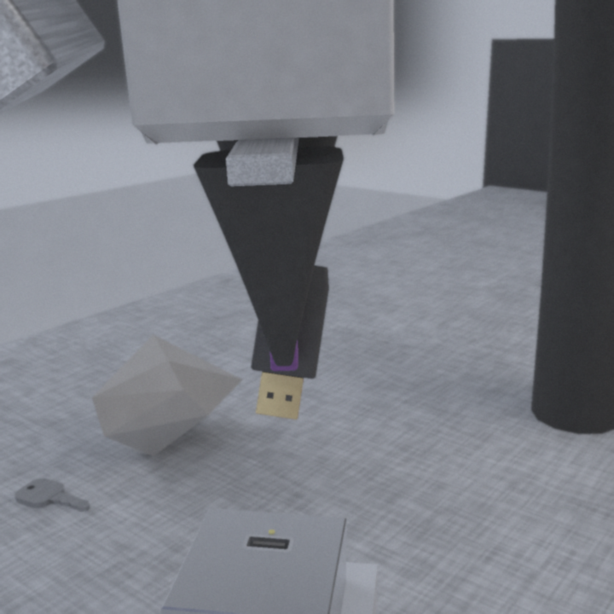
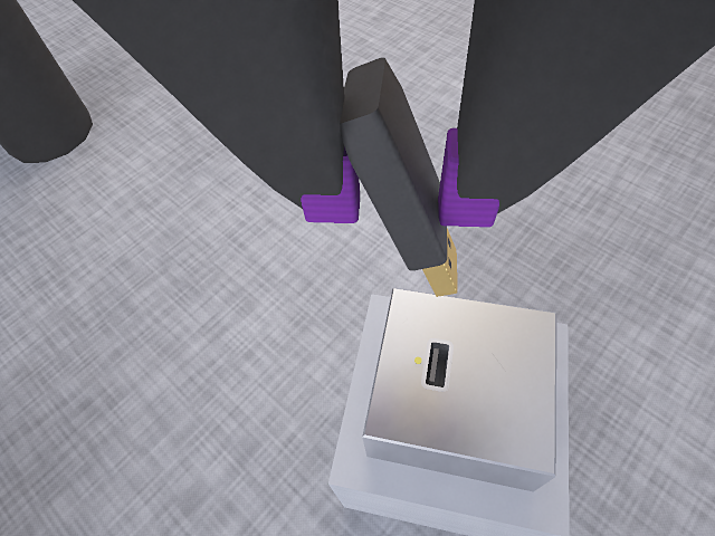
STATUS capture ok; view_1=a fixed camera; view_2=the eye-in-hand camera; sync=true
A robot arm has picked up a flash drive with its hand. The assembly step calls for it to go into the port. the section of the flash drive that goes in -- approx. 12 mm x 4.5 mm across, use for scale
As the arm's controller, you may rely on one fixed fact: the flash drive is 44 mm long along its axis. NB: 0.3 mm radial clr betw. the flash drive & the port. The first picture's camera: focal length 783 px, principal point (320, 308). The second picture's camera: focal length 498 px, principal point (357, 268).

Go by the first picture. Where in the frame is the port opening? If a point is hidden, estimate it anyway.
(268, 543)
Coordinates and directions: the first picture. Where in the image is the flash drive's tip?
(276, 416)
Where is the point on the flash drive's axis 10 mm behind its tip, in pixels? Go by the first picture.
(282, 381)
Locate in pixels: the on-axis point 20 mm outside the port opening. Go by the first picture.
(266, 484)
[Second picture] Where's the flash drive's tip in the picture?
(446, 273)
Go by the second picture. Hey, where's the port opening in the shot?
(437, 364)
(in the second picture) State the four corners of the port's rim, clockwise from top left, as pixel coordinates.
(431, 341), (449, 344), (444, 387), (425, 384)
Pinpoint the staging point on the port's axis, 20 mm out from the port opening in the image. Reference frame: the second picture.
(443, 333)
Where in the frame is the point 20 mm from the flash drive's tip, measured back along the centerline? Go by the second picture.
(414, 203)
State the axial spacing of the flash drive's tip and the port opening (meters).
0.042 m
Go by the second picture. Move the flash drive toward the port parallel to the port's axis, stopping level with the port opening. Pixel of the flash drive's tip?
(434, 352)
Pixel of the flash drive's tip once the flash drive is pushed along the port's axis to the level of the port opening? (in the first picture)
(279, 541)
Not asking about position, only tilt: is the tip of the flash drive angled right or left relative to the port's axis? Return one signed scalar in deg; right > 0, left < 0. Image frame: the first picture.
-10
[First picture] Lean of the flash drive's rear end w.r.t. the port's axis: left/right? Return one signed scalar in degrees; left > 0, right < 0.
-10
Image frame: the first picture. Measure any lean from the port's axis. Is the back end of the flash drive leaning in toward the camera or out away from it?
away
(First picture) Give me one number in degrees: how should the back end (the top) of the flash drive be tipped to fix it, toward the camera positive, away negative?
+21°
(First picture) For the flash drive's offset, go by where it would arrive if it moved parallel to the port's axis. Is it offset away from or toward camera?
Away
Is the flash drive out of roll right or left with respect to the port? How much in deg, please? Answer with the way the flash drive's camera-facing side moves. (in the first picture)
Right, 8 deg
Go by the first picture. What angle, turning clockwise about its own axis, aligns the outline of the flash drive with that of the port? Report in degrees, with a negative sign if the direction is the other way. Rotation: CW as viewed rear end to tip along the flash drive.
8
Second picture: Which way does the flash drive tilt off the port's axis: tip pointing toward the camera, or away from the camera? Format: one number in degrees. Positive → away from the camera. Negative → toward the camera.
-6
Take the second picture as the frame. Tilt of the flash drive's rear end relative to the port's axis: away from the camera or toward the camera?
Away
